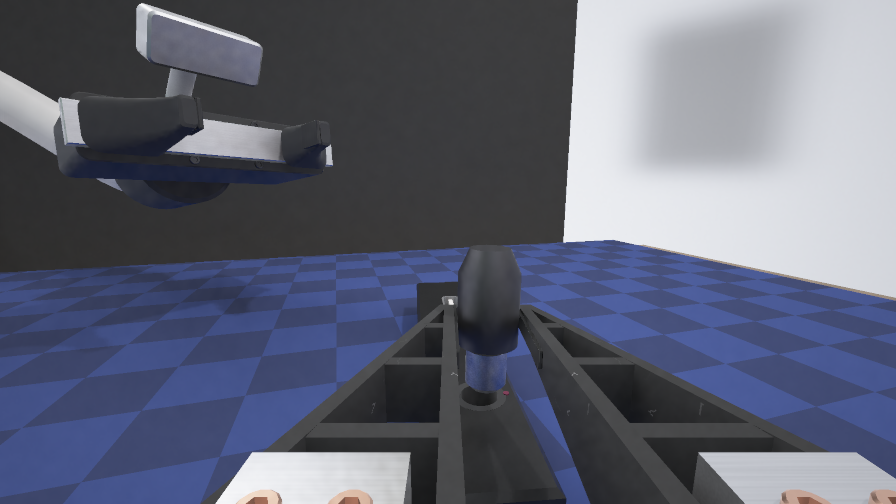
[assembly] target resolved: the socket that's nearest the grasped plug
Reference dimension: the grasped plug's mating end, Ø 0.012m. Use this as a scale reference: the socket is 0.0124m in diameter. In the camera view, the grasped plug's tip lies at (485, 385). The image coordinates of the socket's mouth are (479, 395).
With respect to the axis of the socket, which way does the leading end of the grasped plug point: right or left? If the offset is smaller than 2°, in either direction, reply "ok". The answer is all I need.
ok
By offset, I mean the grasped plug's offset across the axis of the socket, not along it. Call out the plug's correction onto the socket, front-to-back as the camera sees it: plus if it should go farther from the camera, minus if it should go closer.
+10.4 mm
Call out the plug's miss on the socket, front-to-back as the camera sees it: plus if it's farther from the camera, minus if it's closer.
-10.4 mm
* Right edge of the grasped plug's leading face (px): (499, 386)
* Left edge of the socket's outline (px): (460, 394)
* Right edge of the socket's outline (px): (498, 396)
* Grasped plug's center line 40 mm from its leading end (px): (490, 253)
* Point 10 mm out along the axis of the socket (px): (479, 367)
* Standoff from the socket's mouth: 9.7 mm
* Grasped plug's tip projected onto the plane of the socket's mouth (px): (484, 414)
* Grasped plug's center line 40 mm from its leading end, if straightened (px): (487, 253)
